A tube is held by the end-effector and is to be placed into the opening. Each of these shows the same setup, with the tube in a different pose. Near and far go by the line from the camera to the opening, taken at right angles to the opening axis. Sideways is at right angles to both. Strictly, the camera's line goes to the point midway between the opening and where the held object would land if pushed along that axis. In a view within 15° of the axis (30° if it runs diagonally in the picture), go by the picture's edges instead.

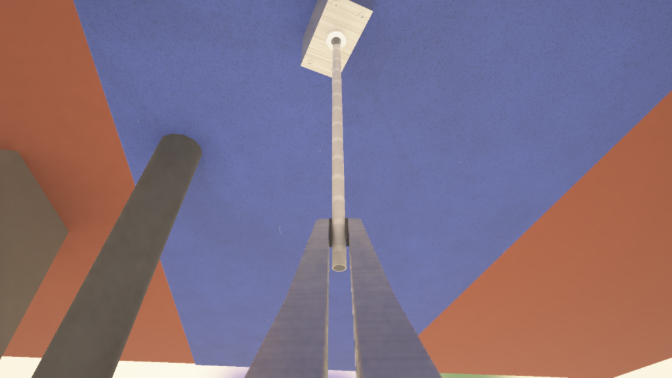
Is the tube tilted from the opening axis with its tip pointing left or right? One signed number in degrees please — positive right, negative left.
0
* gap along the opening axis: 5.5 mm

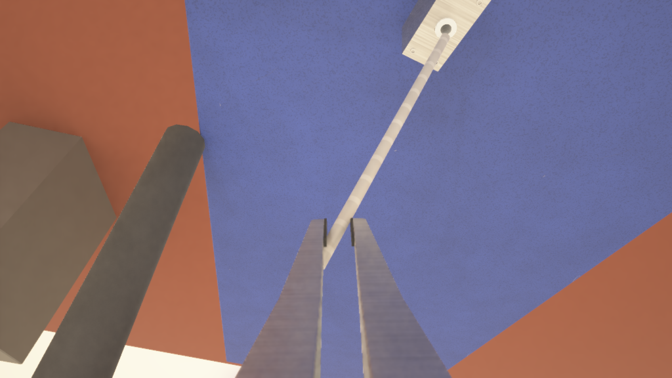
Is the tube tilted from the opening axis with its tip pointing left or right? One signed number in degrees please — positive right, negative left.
22
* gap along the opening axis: 15.9 mm

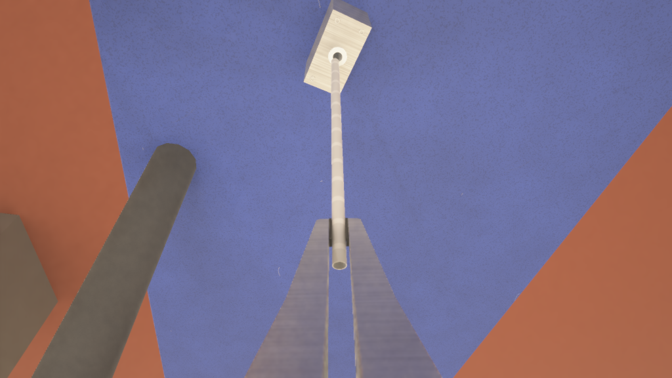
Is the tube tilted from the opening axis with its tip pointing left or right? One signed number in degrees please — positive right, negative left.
0
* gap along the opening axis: 12.1 mm

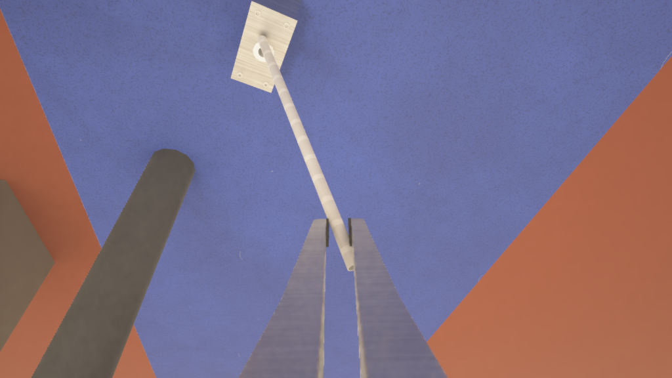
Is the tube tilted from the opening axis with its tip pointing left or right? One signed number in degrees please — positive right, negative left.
-20
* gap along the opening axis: 1.5 mm

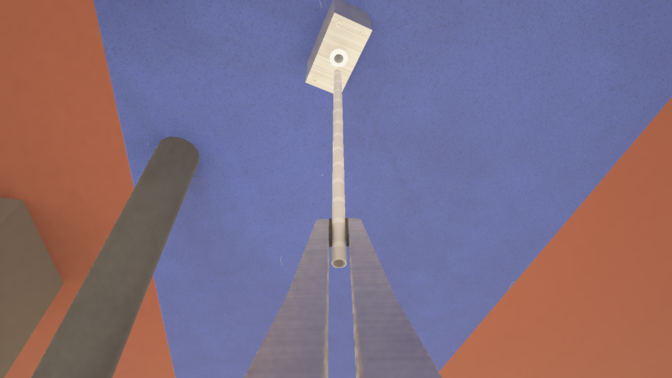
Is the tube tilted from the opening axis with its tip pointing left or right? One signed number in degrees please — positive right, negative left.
1
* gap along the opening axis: 16.6 mm
